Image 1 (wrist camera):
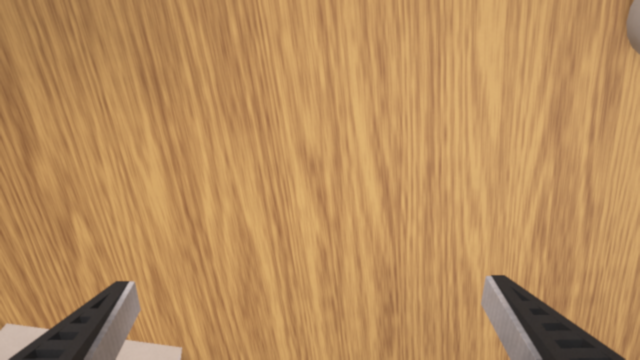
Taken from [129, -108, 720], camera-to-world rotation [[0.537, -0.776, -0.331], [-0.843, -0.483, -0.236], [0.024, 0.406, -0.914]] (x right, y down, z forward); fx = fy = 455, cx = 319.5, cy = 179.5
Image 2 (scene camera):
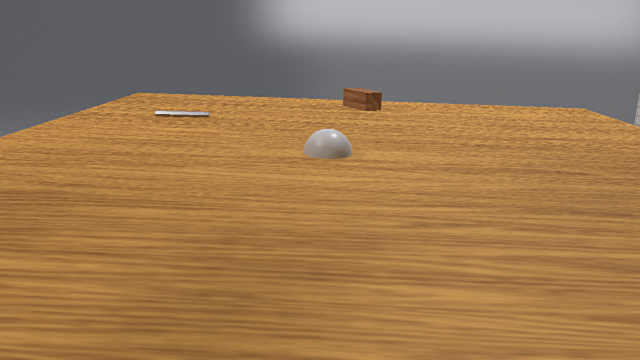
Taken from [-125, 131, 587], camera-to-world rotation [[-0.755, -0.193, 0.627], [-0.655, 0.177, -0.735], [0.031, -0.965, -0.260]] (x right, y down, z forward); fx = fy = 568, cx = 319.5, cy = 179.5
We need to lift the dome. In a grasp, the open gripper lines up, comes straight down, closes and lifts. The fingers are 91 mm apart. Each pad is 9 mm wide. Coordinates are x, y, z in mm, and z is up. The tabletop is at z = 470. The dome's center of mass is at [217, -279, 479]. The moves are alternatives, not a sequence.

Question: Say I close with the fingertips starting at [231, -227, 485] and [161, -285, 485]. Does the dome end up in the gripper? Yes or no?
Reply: No

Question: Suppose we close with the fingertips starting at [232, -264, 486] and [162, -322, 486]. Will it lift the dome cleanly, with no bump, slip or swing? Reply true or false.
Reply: false
